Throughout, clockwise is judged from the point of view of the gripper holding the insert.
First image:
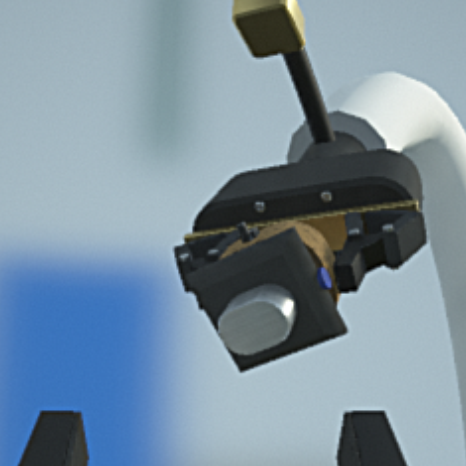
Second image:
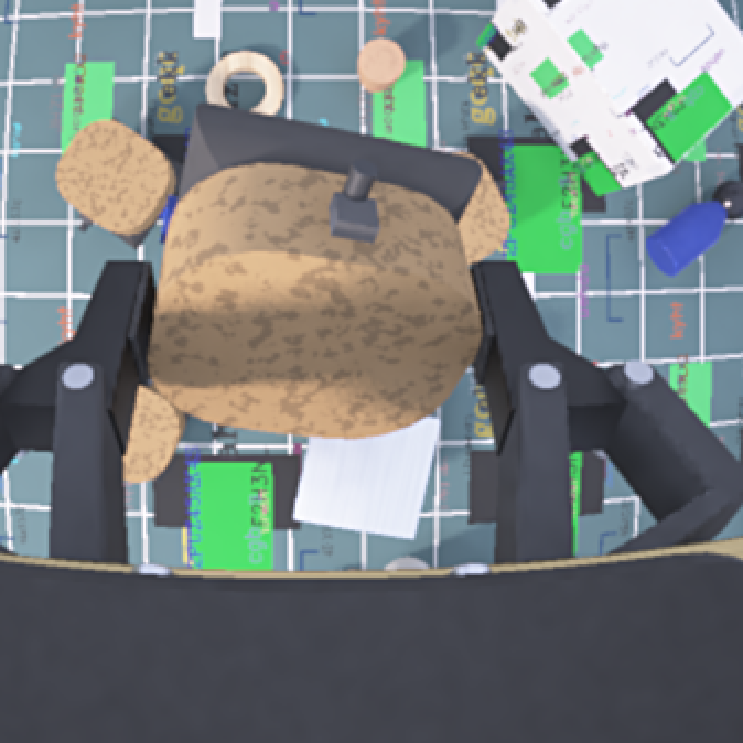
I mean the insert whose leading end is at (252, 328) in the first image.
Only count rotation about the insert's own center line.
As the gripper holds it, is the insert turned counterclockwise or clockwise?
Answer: Clockwise
